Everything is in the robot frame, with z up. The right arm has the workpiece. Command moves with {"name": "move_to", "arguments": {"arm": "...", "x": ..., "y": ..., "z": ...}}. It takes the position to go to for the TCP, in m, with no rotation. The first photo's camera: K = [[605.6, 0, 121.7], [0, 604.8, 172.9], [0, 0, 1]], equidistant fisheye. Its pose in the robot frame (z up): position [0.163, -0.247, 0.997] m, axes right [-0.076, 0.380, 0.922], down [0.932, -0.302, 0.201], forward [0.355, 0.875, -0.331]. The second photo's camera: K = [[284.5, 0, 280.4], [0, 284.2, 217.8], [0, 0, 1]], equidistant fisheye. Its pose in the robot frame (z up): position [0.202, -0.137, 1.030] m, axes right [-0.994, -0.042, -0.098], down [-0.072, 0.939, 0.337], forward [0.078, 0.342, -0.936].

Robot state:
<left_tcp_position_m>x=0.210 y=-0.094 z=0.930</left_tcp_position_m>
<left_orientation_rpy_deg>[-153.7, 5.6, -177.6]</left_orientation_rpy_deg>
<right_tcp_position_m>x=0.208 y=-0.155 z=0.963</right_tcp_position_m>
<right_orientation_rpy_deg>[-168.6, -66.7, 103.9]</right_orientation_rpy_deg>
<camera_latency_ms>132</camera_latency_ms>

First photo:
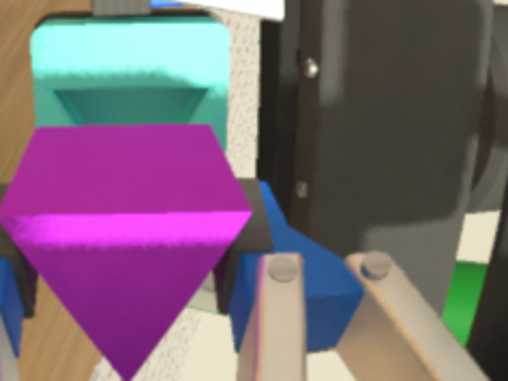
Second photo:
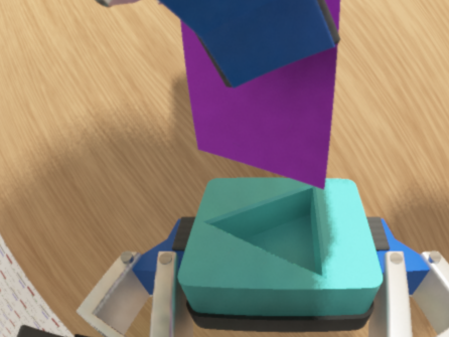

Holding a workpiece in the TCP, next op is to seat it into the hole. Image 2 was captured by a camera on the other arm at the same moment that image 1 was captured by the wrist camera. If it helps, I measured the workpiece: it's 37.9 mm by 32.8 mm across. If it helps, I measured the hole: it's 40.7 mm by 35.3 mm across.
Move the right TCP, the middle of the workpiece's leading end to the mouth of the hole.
{"name": "move_to", "arguments": {"arm": "right", "x": 0.207, "y": -0.131, "z": 0.955}}
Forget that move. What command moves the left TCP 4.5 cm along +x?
{"name": "move_to", "arguments": {"arm": "left", "x": 0.255, "y": -0.094, "z": 0.930}}
